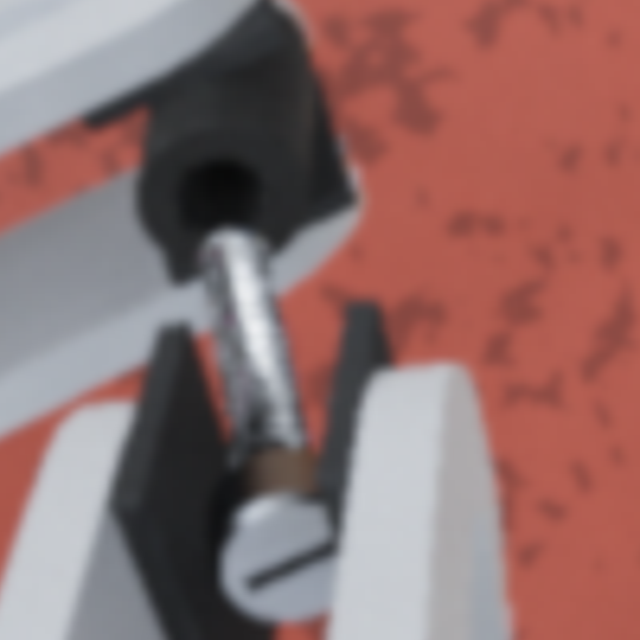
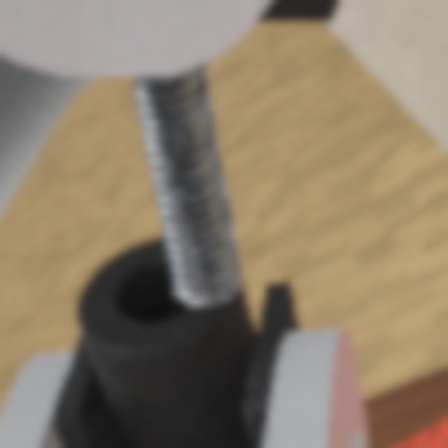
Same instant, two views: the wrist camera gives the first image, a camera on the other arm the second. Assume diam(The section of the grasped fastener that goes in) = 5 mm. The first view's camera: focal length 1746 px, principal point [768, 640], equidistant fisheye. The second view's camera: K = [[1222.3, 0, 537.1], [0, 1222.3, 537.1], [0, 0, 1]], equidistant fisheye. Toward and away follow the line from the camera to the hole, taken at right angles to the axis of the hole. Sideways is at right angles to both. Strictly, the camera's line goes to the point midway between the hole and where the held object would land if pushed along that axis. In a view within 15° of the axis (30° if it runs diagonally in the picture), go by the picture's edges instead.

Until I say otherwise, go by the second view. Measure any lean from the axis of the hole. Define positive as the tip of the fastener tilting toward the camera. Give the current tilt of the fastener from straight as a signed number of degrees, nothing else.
7
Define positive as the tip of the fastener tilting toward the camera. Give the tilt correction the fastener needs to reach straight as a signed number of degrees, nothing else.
-7
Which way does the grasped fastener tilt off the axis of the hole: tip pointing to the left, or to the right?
left
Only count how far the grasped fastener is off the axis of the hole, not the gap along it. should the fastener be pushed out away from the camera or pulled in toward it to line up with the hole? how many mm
pushed out away from the camera, 2.3 mm
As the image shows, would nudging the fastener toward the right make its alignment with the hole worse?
Yes
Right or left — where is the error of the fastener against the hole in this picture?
Right
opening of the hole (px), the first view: [222, 200]
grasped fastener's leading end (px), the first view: [234, 257]
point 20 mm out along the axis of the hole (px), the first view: [209, 369]
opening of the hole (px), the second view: [156, 289]
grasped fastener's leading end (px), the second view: [210, 286]
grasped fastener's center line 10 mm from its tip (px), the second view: [186, 166]
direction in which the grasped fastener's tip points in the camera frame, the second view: [0.00, 0.67, 0.74]
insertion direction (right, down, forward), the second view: [0.01, 0.57, 0.82]
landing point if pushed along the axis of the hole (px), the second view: [212, 292]
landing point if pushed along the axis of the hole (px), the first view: [234, 253]
